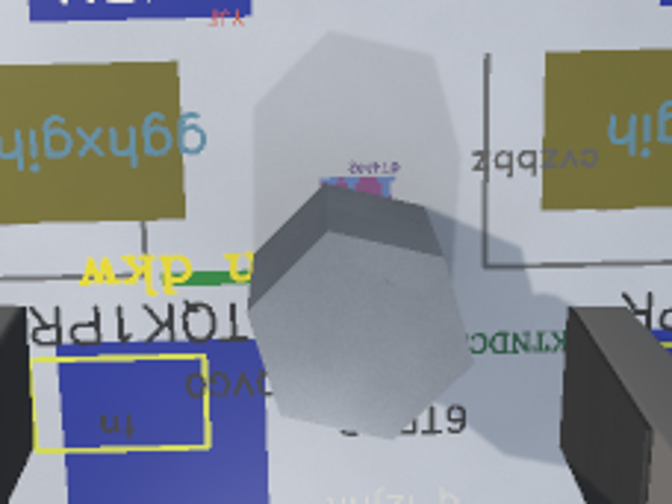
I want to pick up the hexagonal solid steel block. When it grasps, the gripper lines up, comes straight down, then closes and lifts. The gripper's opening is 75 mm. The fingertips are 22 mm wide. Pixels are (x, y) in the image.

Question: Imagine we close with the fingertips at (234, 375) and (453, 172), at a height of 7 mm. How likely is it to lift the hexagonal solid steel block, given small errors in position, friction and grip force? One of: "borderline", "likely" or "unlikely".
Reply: likely
